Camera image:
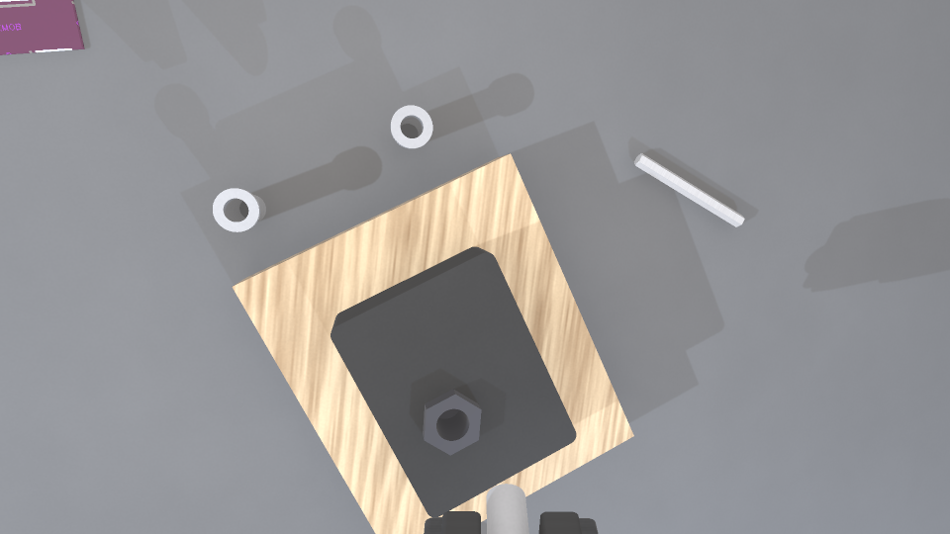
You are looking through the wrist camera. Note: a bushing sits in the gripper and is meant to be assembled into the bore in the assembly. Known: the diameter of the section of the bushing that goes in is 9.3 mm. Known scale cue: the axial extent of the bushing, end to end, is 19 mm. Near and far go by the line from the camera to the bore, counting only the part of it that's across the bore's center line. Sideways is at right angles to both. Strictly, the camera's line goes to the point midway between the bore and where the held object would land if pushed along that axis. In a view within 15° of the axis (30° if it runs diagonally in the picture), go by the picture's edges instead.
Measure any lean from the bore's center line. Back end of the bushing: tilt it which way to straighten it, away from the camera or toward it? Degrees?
Toward the camera, 14.5°

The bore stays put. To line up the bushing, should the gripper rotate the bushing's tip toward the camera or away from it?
Rotate the tip 14.5° away from the camera.

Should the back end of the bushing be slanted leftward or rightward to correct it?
It should be slanted rightward.

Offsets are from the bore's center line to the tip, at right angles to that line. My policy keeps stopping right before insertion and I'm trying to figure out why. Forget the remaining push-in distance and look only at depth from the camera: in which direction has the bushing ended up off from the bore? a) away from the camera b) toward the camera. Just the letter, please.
a

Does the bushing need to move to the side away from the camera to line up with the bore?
No

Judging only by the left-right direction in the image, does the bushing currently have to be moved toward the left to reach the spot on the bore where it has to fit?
Yes

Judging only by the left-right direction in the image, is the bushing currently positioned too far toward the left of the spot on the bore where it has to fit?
No

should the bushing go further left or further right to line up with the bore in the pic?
further left
